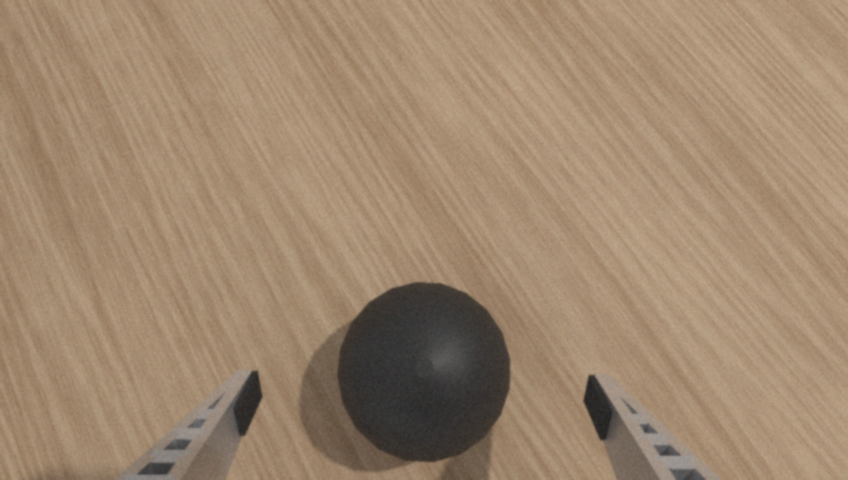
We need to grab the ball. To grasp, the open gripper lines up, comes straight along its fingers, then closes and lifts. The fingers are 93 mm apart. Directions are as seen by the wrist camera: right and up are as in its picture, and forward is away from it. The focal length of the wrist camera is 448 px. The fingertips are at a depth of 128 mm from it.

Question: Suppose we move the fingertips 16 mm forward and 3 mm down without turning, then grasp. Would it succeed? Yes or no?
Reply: Yes

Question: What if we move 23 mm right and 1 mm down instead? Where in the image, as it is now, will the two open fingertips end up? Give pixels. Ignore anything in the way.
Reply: (342, 386) and (666, 390)

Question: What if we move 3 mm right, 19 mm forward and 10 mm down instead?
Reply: (290, 395) and (573, 398)
